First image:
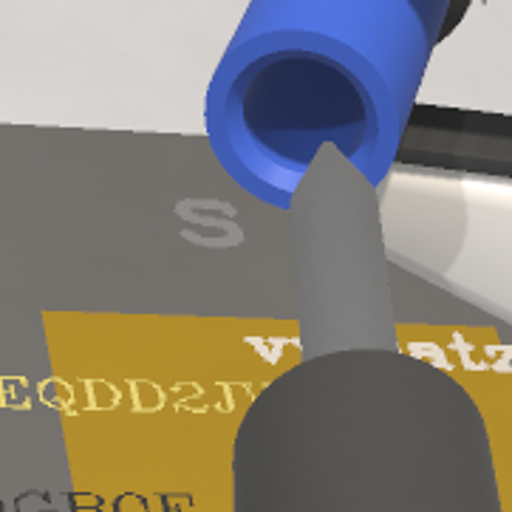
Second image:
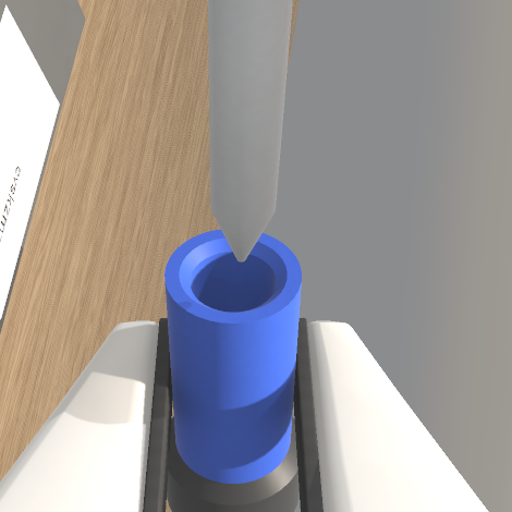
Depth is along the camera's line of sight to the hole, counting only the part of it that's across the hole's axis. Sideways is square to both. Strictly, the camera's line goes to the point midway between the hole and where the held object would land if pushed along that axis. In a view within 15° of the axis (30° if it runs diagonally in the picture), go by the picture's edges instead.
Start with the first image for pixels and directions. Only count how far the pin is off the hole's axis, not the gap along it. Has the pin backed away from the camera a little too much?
No
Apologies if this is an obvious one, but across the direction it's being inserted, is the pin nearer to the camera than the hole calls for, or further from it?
nearer
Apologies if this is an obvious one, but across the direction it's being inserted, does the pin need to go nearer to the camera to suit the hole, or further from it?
further
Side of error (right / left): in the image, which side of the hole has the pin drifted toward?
Right
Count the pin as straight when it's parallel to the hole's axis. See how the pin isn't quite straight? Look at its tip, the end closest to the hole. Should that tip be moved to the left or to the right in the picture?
Right
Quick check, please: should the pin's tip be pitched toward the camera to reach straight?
Yes
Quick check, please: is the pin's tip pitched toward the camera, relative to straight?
No
